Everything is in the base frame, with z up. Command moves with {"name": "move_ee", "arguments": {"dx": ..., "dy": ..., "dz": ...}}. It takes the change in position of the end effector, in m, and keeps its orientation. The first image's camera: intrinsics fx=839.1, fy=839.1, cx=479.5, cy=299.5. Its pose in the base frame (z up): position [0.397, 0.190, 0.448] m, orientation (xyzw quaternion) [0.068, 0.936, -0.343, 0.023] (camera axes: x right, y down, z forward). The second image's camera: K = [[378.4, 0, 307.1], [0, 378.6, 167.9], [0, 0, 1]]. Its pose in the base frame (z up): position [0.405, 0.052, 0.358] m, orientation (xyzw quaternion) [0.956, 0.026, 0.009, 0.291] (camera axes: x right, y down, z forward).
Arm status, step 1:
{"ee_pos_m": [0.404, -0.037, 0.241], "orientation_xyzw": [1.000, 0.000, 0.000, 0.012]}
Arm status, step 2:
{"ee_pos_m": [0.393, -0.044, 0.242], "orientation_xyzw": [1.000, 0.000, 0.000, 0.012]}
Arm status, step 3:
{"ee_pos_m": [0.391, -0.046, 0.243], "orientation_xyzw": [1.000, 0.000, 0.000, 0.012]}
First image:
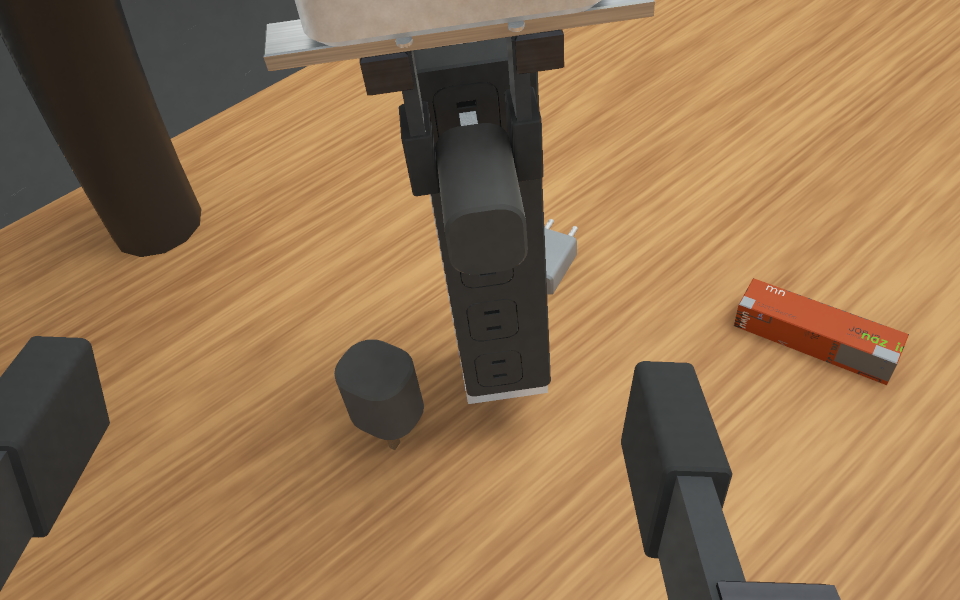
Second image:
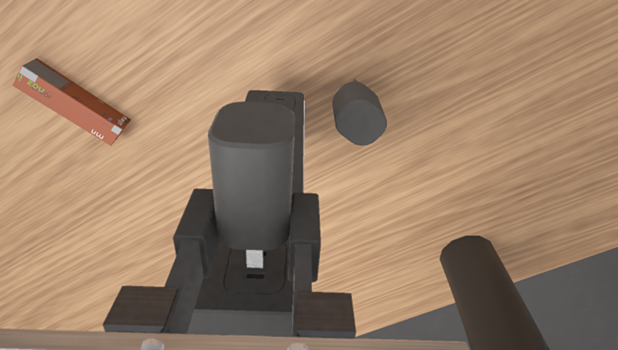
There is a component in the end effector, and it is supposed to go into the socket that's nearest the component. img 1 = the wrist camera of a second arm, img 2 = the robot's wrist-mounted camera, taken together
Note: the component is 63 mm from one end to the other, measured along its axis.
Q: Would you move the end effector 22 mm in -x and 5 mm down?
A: {"name": "move_ee", "arguments": {"dx": -0.022, "dy": 0.000, "dz": -0.005}}
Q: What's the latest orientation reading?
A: [1.000, 0.000, 0.000, 0.012]
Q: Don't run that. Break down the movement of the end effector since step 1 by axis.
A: [-0.013, -0.009, 0.002]
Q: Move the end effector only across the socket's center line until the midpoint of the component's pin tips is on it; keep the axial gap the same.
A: {"name": "move_ee", "arguments": {"dx": 0.000, "dy": 0.000, "dz": 0.000}}
